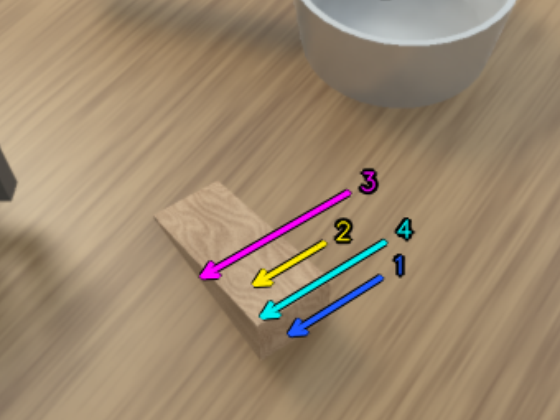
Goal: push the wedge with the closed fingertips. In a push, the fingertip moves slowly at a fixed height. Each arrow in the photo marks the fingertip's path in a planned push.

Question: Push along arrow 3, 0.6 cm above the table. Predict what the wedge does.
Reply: It slides, and turns counterclockwise by about 45° (seen from above).
